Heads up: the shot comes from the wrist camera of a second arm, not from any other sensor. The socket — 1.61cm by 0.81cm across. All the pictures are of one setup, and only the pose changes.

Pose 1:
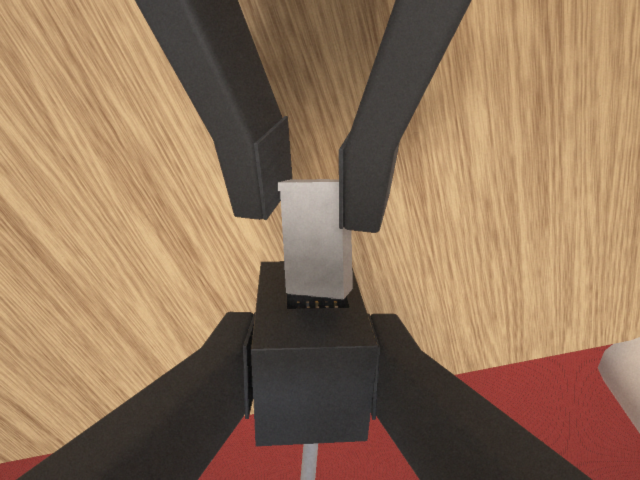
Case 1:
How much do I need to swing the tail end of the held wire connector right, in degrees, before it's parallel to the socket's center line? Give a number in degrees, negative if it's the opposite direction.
+4
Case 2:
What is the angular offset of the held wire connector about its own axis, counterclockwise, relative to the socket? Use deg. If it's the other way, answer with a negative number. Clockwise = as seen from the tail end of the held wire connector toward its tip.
-25
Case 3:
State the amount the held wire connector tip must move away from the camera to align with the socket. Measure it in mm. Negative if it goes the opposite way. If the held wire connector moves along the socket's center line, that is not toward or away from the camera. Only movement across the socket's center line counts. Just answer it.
+2
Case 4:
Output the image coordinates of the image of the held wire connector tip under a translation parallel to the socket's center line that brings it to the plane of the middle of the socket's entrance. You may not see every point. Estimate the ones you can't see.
(319, 303)

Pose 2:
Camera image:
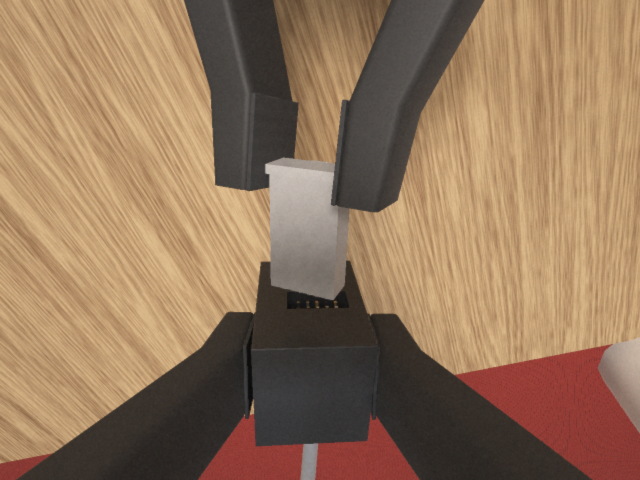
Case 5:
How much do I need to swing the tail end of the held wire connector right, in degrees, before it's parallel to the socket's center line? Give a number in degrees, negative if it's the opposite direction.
0
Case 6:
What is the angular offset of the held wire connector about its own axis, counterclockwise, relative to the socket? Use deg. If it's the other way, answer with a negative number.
-27
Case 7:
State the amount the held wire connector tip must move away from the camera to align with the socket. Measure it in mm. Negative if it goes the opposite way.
+10
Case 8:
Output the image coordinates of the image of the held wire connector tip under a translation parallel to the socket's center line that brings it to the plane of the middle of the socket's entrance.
(307, 320)

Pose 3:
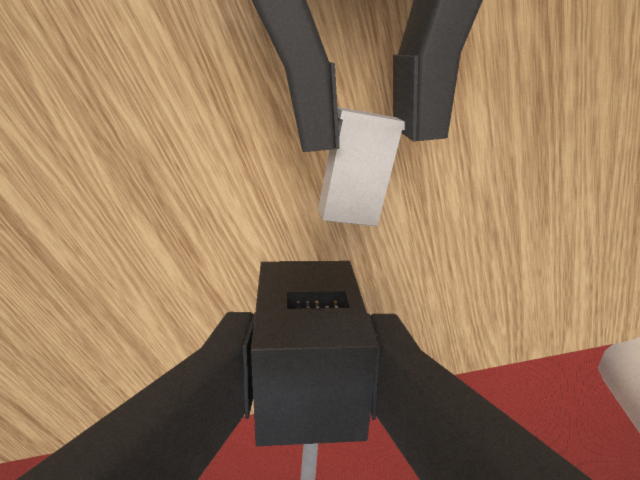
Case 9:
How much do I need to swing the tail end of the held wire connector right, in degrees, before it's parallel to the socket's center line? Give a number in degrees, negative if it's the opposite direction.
-8
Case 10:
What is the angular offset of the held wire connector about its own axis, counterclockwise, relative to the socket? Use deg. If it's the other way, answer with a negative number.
+6
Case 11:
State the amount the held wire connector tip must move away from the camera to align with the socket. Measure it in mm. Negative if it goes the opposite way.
-14
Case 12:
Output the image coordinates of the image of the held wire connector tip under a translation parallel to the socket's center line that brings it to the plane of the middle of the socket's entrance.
(343, 274)

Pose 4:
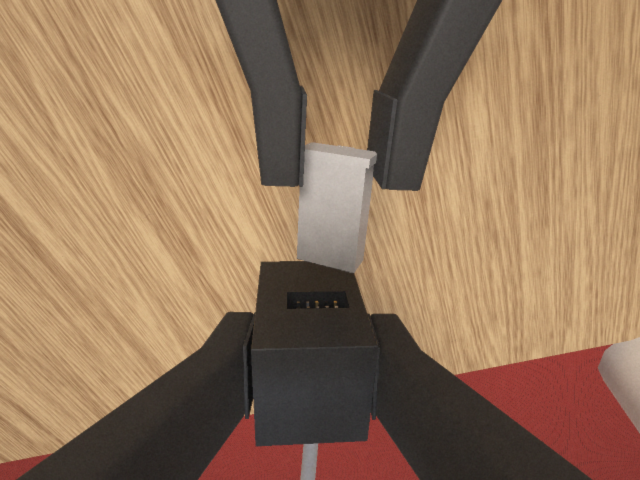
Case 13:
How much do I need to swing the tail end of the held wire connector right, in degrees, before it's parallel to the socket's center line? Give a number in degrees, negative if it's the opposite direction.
-2
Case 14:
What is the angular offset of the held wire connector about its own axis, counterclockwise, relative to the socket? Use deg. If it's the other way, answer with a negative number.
-27
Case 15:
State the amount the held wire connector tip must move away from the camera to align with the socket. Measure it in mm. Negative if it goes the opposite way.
-2
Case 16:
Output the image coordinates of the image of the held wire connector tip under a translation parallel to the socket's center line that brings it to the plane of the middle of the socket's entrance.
(328, 296)

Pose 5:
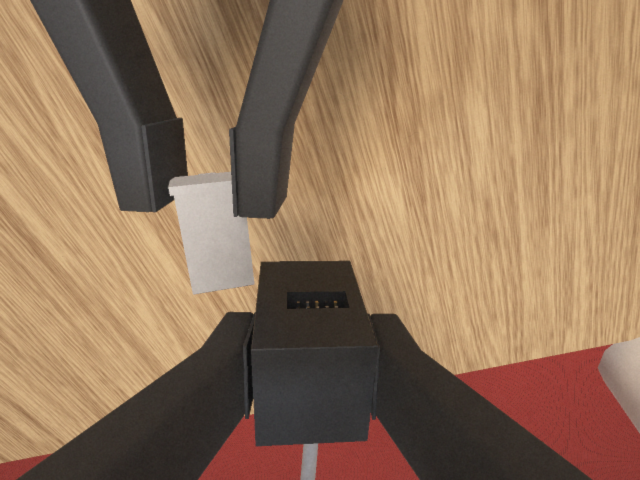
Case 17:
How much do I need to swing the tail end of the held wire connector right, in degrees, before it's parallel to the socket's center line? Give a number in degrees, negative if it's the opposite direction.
+4
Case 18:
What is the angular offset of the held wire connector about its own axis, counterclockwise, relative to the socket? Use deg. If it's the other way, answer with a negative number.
+10
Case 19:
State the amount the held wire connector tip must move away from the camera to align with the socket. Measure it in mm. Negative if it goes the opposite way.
-4
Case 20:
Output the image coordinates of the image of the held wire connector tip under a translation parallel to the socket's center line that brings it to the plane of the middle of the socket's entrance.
(224, 294)

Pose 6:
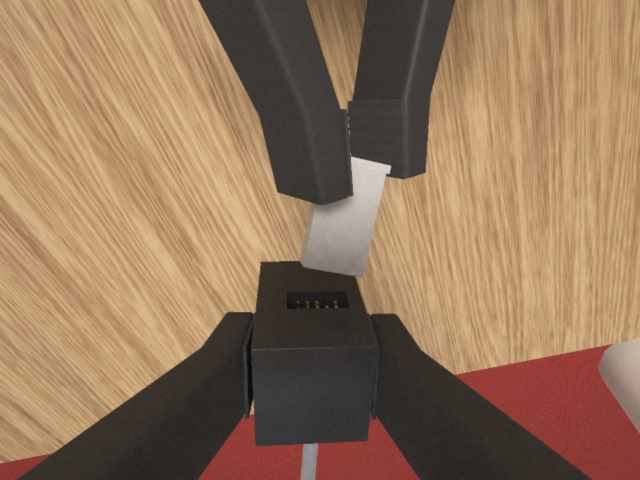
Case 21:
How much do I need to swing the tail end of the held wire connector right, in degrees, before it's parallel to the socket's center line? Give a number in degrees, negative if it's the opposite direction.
-9
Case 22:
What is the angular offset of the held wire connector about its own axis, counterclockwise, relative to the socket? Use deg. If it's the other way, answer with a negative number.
+3
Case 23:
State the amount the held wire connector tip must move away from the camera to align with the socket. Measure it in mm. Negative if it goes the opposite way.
0
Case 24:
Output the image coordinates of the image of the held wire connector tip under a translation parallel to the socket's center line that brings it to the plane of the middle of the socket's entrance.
(329, 299)

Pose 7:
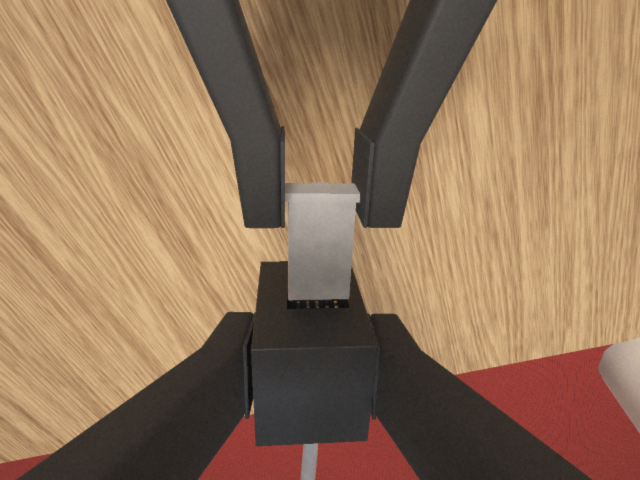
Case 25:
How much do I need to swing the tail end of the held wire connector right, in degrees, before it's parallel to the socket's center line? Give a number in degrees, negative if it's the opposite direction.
0
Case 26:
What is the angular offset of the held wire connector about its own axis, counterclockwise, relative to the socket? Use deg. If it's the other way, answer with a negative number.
0
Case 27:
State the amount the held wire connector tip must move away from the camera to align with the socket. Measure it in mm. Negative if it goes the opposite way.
0
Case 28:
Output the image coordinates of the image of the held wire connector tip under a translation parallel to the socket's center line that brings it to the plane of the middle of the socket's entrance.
(317, 299)

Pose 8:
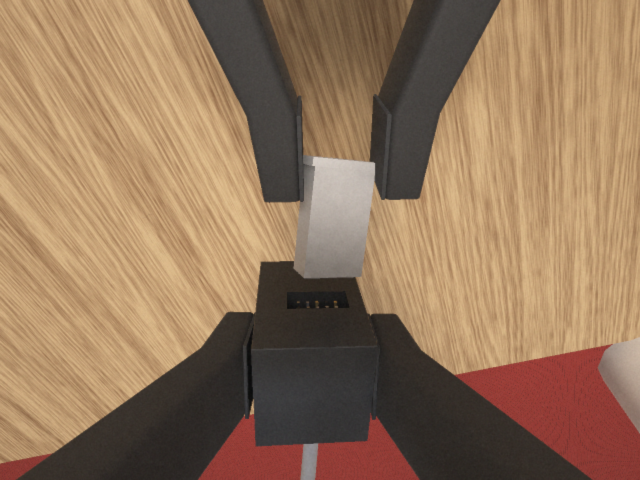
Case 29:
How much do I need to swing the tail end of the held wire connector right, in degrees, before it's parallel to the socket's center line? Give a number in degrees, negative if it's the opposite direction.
-4
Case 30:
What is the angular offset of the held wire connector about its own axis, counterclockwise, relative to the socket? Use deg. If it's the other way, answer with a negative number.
+17
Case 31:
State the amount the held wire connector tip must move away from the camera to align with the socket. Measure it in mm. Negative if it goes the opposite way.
+2
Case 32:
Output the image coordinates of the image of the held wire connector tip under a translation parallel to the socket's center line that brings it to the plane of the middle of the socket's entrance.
(325, 303)
